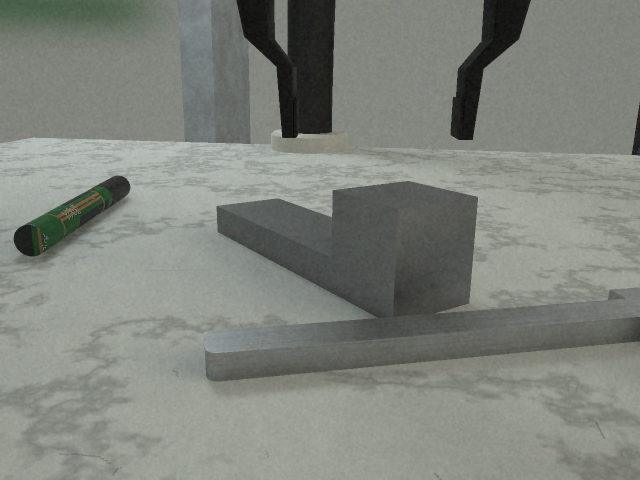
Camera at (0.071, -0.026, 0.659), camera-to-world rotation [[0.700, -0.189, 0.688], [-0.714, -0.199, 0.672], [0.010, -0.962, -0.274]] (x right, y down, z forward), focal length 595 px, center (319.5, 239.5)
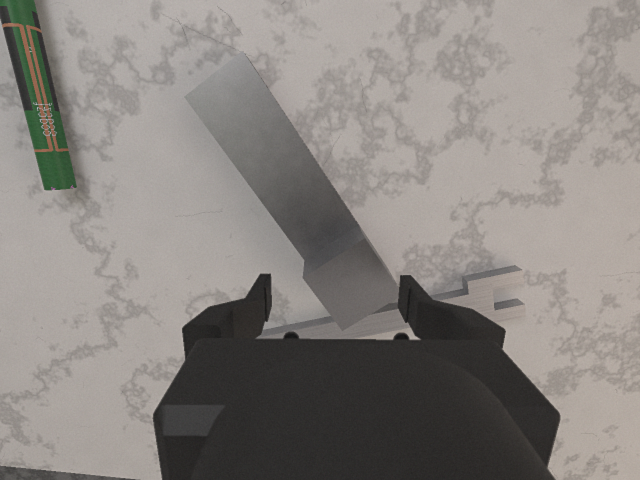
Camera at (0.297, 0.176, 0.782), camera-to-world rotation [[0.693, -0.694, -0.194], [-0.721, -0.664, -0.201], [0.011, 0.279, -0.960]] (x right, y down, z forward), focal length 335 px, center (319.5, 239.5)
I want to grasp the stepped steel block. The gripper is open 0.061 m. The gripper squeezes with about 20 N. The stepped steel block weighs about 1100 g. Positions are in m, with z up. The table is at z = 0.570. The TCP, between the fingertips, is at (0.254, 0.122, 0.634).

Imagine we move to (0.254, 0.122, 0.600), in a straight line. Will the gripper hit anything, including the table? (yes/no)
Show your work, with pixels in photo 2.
Path of the gripper's tip: (335, 290) to (332, 265)
Height above the table: 0.064 m to 0.030 m
After 0.022 m, a finger hits the stepped steel block at (388, 288).
Answer: yes

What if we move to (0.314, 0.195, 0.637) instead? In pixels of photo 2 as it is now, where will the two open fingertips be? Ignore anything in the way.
(234, 72) and (390, 75)

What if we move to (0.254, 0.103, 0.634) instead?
(301, 315) and (425, 316)

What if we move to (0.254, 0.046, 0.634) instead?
(380, 382) and (496, 382)

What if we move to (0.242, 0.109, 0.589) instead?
(284, 285) and (382, 286)

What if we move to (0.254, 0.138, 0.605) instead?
(256, 248) and (366, 250)

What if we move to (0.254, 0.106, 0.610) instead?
(298, 290) and (407, 291)

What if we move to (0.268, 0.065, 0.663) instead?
(386, 380) and (529, 381)
